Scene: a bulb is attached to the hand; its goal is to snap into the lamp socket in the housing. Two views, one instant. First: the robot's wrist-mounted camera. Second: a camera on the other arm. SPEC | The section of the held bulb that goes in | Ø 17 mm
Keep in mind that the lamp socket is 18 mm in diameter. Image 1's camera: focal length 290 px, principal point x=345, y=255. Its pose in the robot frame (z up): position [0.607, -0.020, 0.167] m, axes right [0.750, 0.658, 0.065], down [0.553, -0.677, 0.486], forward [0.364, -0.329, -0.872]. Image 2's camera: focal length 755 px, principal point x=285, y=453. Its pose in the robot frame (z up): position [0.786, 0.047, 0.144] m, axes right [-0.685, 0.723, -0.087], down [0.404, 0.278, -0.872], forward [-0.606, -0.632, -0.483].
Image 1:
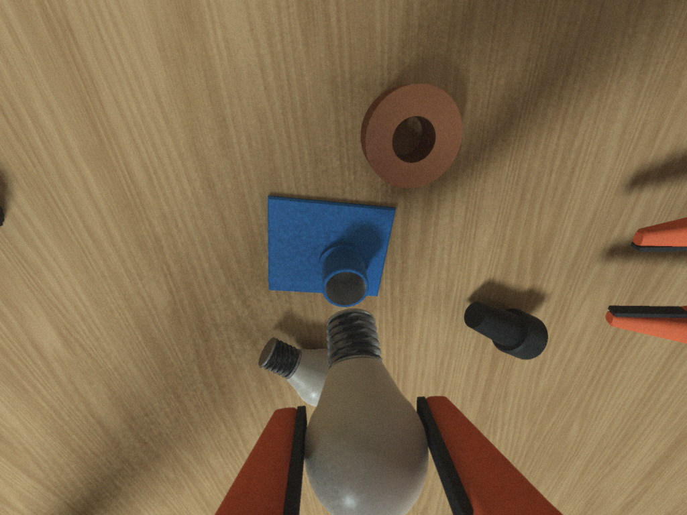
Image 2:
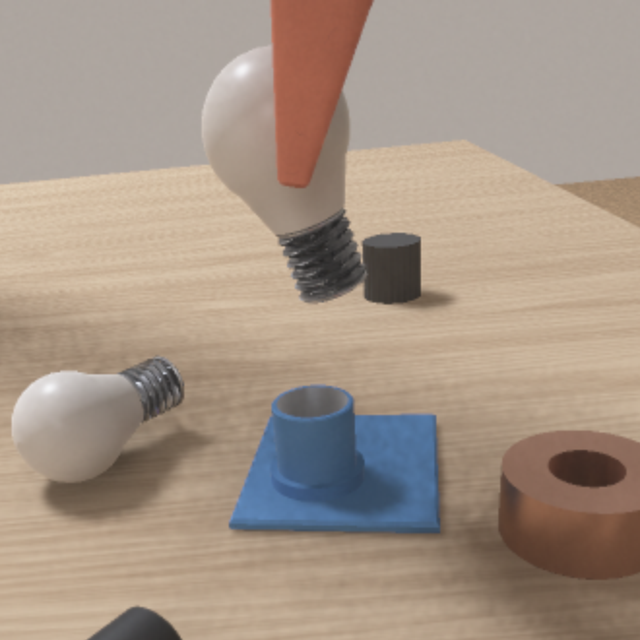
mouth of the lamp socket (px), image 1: x=345, y=289
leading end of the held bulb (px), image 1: x=350, y=321
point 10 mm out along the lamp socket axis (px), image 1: x=347, y=303
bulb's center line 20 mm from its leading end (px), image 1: x=357, y=380
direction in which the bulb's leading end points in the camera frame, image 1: [-0.09, -0.71, 0.70]
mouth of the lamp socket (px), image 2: x=312, y=401
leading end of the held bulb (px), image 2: x=334, y=287
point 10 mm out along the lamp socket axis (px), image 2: x=309, y=364
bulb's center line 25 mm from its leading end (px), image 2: x=295, y=182
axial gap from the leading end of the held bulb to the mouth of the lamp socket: 29 mm
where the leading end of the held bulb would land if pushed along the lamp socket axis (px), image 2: x=340, y=399
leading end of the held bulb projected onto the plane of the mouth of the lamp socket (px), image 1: x=345, y=275
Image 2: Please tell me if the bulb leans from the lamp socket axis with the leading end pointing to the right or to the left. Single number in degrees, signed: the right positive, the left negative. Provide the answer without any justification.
16
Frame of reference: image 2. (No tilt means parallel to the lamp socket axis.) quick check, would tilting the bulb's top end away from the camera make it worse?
no
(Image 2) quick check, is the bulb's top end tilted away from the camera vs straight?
no
